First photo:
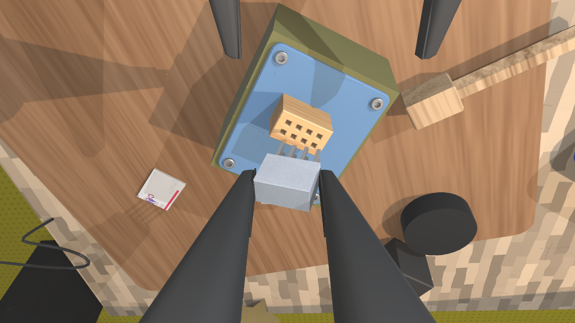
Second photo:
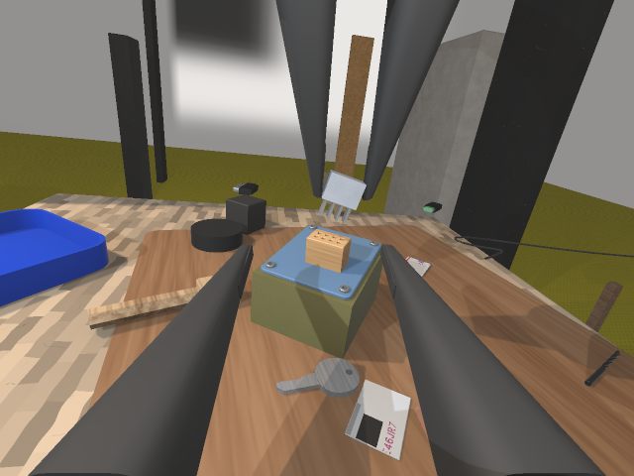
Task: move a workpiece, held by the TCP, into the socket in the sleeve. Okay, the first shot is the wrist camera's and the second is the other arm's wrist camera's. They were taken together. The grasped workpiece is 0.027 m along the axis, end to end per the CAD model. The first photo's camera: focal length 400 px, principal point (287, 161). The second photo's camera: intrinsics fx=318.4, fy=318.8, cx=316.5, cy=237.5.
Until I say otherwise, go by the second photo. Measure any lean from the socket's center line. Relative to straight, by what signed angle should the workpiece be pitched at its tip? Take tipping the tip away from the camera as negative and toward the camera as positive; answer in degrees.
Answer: -10°
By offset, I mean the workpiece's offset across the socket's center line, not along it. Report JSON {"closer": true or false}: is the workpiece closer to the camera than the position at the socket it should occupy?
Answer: {"closer": false}
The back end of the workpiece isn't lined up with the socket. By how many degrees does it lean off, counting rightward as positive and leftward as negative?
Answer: +16°
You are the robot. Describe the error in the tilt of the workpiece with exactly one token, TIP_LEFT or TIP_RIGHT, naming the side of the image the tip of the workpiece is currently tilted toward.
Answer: TIP_LEFT
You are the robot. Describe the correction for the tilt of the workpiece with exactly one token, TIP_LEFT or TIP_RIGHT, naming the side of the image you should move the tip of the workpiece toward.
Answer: TIP_RIGHT
